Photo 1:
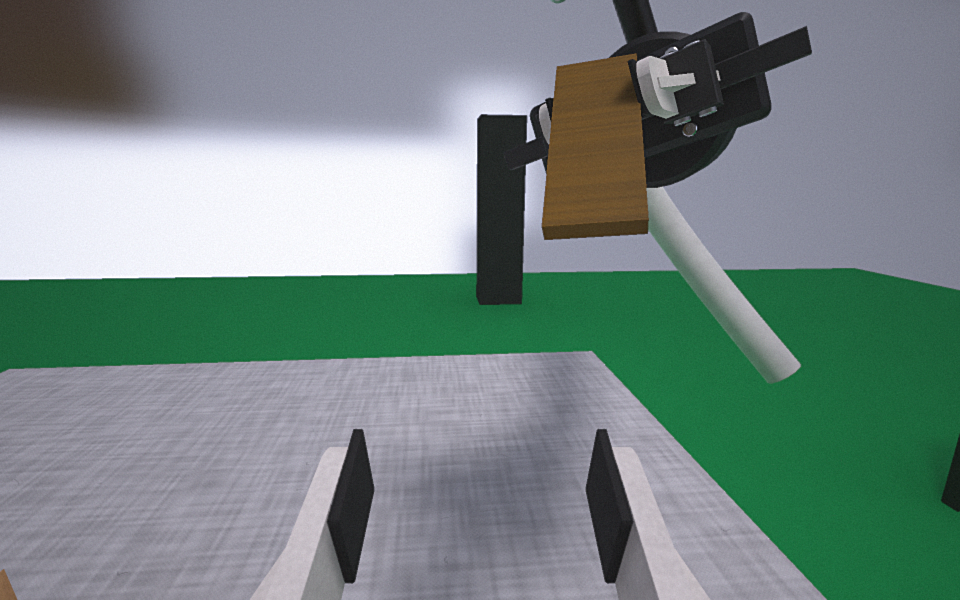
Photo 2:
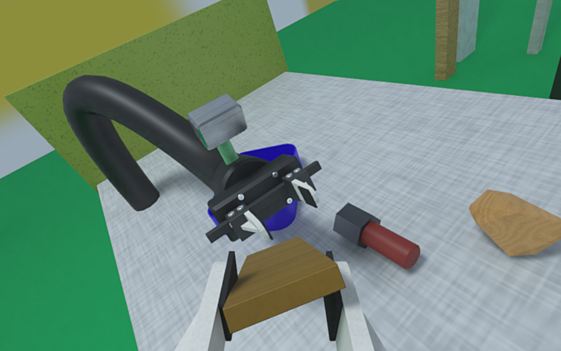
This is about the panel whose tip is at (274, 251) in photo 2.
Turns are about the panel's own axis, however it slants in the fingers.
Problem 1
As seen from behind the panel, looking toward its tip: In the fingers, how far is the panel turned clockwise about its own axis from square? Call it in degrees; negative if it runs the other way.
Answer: -20
